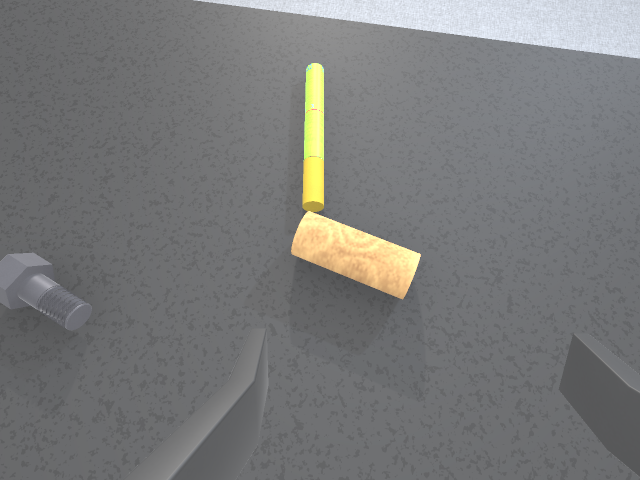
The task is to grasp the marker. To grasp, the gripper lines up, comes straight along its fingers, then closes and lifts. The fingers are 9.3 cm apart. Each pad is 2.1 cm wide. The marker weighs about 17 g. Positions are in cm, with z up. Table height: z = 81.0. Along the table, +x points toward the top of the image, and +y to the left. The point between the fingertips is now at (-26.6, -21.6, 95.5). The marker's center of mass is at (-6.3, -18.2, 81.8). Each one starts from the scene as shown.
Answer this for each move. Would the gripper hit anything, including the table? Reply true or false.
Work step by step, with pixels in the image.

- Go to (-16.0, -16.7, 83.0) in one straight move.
Path of the gripper's tip: (416, 360) to (291, 231)
Height above the table: 14.5 cm to 2.0 cm
After 14.4 cm, a finger hits the rod at (380, 258).
Answer: true

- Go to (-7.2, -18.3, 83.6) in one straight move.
Path of the gripper's tip: (416, 360) to (314, 126)
Height above the table: 14.5 cm to 2.6 cm
Nothing is in the way.
Answer: false

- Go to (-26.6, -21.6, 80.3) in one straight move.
Path of the gripper's tip: (416, 360) to (363, 398)
Height above the table: 14.5 cm to -0.7 cm
After 13.8 cm, a finger hits the table at (289, 409).
Answer: true
